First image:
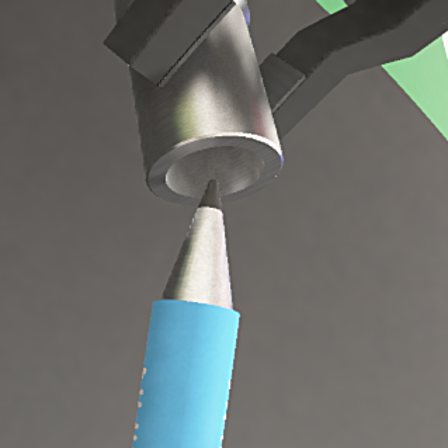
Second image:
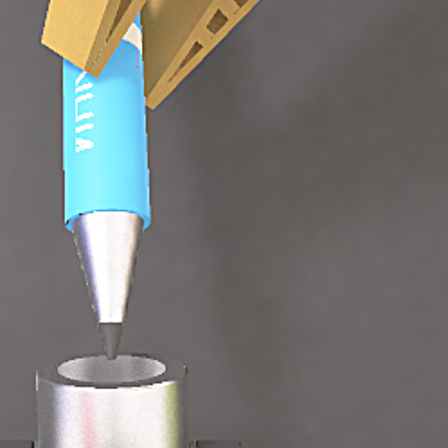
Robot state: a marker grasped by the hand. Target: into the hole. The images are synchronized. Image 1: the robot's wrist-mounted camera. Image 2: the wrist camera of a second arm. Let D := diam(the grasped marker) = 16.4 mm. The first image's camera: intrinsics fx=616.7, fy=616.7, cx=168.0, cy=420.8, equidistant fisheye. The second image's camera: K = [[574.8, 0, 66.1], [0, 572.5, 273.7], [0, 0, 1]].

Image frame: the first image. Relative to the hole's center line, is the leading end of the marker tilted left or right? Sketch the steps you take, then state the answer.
Leading end at (213, 180)
50 mm back along its center line: (178, 437)
If it were straight, that would be at (258, 435)
The difference has a component of 81.9 px left
At about 5.56 px/mm, that's 81.9 / 5.56 = 14.7 mm
Its back end leans asin(14.7 / 50) = 17° that way, so its leading end points right
So: right
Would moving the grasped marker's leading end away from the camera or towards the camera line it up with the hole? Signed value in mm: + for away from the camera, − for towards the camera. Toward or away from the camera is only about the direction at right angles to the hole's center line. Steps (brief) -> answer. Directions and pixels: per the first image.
The first image: leading end at (213, 180), hole at (215, 173)
The second image: leading end at (111, 358), hole at (111, 367)
Let g be the gap along the axis, d the offset away from the first image's camera, and s the offset to the right in the first image
s ≈ -0.6 mm
In the first image it looks 1.4 mm out along the axis: 0.86 g + 0.5 d = 1.4
In the second image it looks 0.2 mm across the axis (right is positive): -0.91 d - 0.41 s = 0.2
Solving: g = 1.6 mm, d = 0.1 mm
So: -0.1
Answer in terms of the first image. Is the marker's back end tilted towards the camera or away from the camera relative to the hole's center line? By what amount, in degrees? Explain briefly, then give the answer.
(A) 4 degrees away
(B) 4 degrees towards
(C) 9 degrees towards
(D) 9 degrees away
If it were straight, the marker would be seen about 60° from end-on
It's seen about 69° from end-on
Its back end leans 69 - 60 = 9° away from the camera, so its leading end points towards the camera
So: D
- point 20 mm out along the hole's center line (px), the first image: (232, 265)
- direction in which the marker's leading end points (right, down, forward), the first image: [0.14, -0.99, -0.04]
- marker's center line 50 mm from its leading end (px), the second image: (104, 110)
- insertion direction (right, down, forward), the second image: [0.04, 1.00, 0.08]
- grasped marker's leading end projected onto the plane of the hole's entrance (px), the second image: (111, 367)
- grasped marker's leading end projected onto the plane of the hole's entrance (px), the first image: (212, 174)
